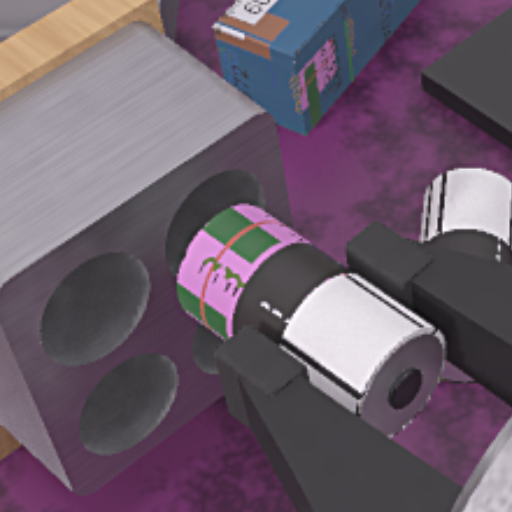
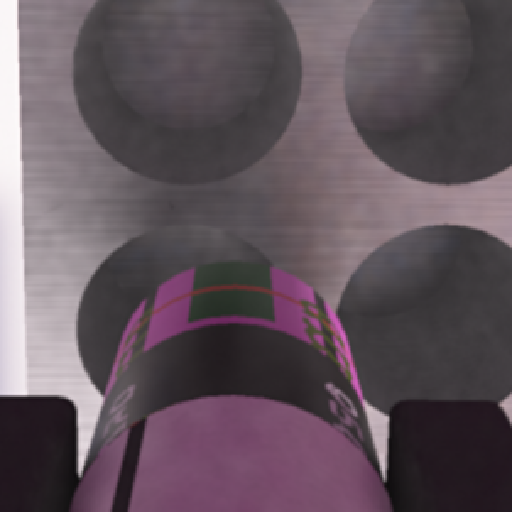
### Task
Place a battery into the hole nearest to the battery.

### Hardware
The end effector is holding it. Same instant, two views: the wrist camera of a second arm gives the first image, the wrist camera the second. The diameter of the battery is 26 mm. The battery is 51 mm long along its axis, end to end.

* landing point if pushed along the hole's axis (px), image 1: (195, 238)
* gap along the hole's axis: 9 mm
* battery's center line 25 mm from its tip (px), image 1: (311, 322)
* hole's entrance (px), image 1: (216, 226)
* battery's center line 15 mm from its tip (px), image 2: (233, 447)
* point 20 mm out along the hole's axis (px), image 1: (280, 277)
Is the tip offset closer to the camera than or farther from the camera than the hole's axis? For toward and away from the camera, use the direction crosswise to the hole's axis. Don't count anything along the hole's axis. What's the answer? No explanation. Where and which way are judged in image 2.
farther
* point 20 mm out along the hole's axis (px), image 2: (184, 415)
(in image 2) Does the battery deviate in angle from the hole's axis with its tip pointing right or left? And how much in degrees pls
3 degrees right
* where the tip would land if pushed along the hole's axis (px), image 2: (230, 335)
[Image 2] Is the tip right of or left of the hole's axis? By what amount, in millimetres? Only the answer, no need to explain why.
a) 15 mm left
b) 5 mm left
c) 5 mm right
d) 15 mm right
c
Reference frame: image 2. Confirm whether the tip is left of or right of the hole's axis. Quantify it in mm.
5 mm right
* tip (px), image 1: (224, 261)
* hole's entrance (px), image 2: (186, 330)
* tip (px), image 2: (234, 370)
